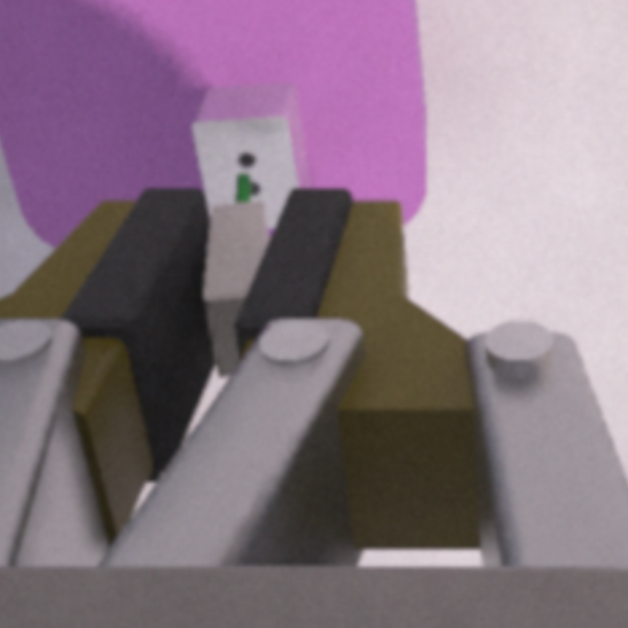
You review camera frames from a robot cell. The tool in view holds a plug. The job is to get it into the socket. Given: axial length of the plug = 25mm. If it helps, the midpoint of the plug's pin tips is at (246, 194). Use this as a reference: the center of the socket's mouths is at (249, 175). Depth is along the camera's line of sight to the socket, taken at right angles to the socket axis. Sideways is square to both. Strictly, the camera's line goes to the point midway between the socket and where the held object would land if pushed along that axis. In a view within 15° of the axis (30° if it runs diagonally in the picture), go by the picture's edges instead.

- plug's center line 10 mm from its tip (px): (244, 245)
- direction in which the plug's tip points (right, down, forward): [-0.21, -0.48, 0.85]
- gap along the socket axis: 12.1 mm
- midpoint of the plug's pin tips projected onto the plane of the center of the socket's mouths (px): (260, 140)

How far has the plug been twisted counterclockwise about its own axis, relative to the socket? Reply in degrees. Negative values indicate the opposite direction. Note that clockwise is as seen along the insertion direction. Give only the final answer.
-1

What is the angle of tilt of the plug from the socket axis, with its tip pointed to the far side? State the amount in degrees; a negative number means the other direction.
2

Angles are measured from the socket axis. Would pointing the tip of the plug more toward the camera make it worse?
No

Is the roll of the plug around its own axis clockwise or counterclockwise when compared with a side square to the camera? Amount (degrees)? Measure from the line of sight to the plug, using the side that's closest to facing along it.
counterclockwise, 9°

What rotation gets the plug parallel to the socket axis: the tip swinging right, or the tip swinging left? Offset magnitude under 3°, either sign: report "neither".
right

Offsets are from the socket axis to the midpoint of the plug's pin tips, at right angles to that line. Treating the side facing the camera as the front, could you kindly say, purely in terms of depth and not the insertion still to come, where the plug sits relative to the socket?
In front of it
